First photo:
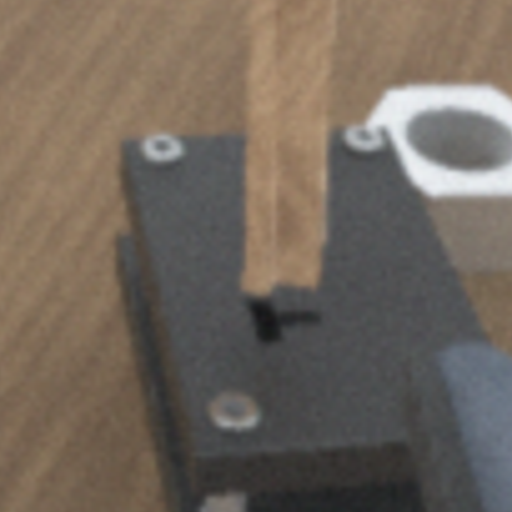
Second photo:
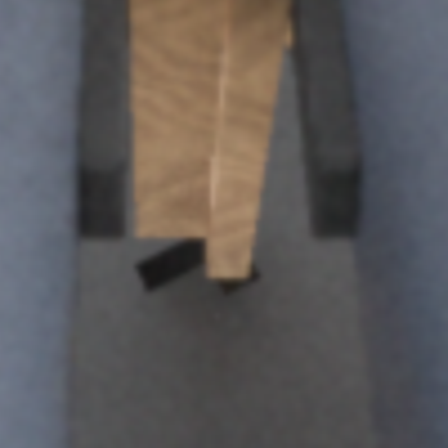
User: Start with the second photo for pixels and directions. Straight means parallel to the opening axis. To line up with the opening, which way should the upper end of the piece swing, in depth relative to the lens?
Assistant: Away from the lens
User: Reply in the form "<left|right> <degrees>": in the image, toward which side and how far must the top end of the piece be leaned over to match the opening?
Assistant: left 4.0
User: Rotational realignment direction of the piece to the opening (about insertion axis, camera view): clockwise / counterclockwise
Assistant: counterclockwise
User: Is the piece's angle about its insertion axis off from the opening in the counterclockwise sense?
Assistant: No.
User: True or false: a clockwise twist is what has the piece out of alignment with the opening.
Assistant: True
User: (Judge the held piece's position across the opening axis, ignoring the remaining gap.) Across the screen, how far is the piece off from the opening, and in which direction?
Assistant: 1 mm to the right
